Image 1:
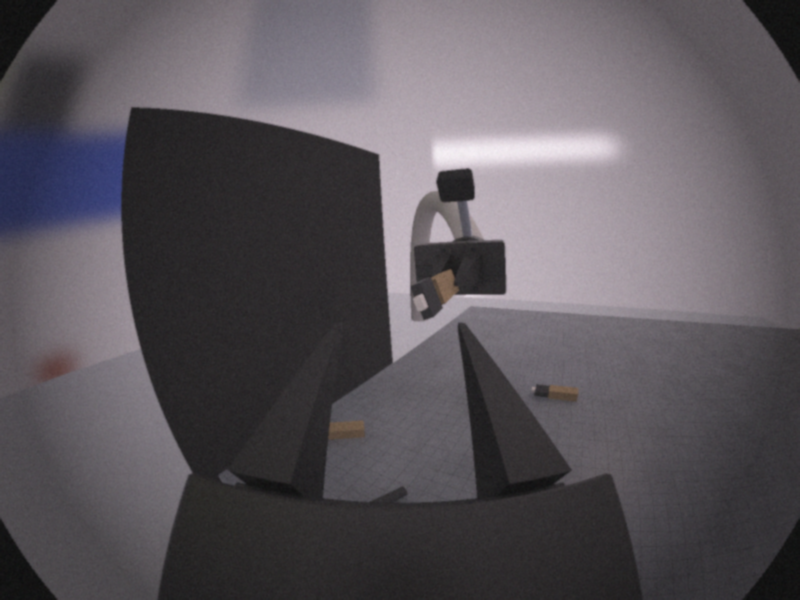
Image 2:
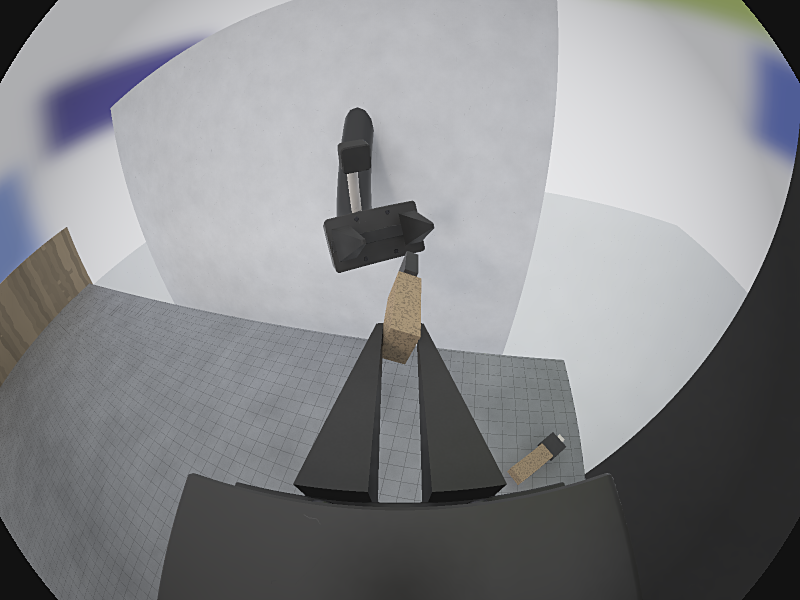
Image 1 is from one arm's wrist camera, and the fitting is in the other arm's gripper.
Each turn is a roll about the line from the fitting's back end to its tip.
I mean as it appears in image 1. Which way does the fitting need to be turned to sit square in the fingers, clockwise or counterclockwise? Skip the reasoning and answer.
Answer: Clockwise
